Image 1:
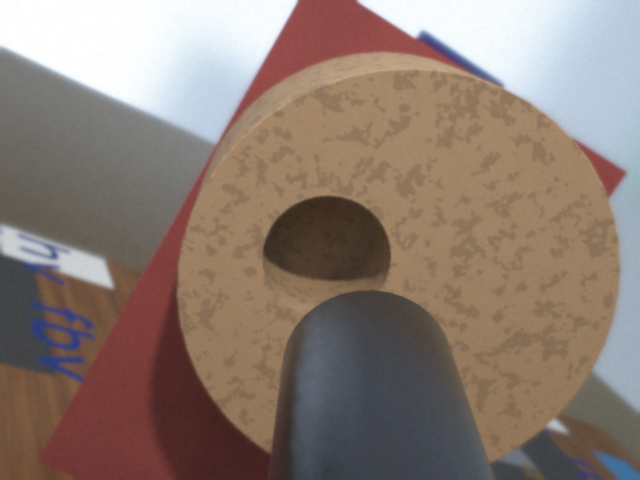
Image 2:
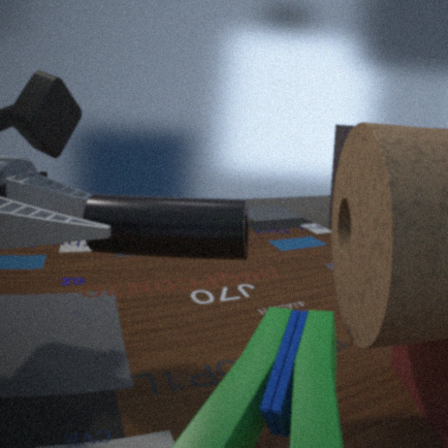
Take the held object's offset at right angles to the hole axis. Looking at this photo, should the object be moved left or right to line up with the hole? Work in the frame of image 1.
It should be moved left.
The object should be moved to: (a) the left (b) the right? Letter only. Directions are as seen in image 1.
a
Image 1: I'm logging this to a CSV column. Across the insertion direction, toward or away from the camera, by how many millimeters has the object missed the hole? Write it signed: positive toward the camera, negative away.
-4
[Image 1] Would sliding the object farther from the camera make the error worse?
Yes
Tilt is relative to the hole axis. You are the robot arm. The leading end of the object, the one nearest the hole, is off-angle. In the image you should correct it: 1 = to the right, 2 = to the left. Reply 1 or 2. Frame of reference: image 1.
2
